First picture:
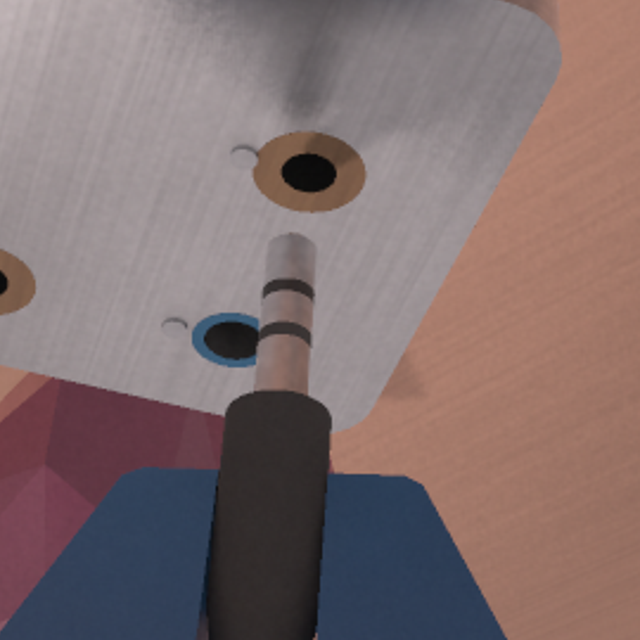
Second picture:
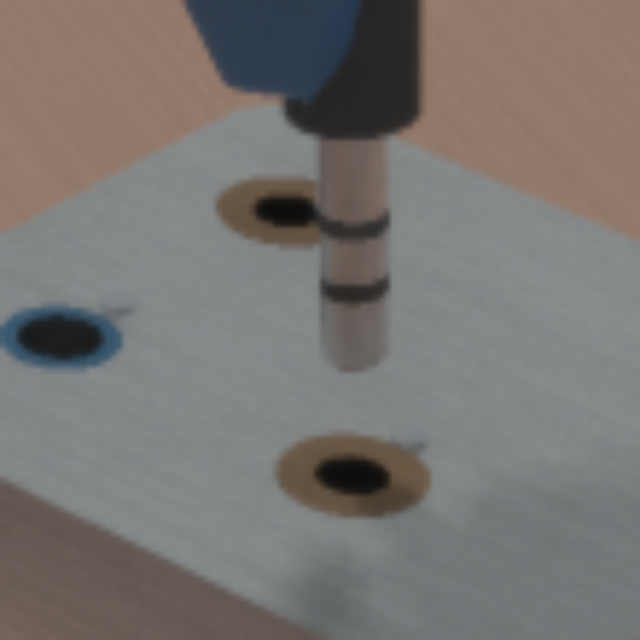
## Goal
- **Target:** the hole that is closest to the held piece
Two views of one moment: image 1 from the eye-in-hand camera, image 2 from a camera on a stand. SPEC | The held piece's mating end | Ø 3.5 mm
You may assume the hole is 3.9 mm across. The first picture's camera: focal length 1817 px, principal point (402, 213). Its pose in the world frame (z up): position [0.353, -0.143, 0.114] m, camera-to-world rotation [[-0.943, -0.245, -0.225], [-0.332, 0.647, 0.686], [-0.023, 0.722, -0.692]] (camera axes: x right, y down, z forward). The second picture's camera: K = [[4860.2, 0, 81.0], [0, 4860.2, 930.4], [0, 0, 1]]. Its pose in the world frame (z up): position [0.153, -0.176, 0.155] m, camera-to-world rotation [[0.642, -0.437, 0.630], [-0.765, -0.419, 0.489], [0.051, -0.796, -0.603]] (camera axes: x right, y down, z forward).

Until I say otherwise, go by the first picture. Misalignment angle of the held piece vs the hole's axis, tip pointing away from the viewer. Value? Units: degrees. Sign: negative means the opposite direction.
-6

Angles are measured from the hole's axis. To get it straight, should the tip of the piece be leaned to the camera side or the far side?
Lean it 6° to the far side.
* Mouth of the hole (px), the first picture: (309, 172)
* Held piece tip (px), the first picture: (292, 243)
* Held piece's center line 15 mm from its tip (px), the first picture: (277, 431)
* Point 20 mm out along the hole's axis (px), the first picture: (290, 396)
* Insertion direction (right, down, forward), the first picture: [0.02, -0.72, 0.69]
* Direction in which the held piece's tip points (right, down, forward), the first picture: [0.03, -0.79, 0.62]
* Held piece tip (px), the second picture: (355, 361)
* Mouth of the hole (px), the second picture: (352, 476)
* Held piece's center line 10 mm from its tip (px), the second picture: (353, 183)
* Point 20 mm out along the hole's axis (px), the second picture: (387, 128)
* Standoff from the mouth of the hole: 6 mm
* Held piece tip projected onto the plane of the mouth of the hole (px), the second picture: (344, 465)
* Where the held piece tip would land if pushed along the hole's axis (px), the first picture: (298, 179)
